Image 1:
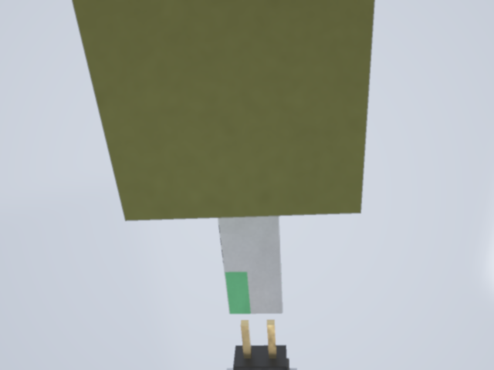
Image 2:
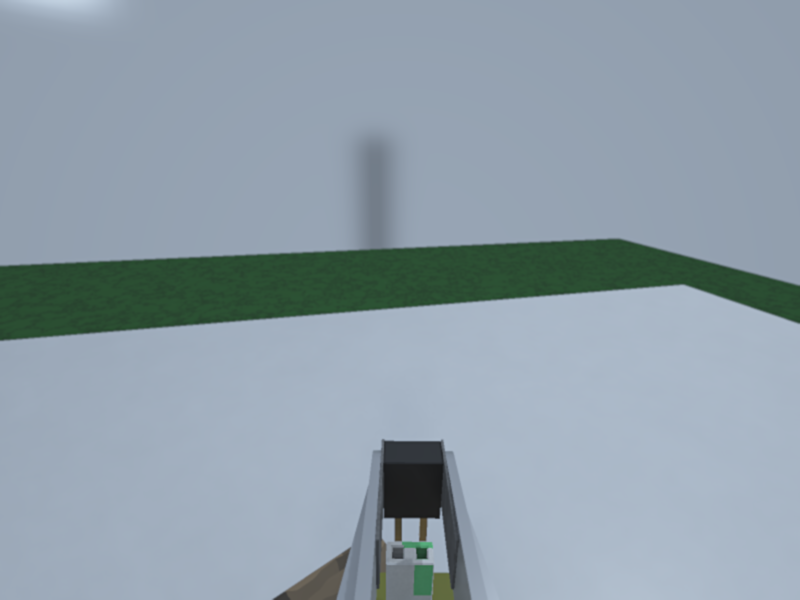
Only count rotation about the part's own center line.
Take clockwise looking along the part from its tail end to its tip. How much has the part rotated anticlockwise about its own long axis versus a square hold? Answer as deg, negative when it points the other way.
0
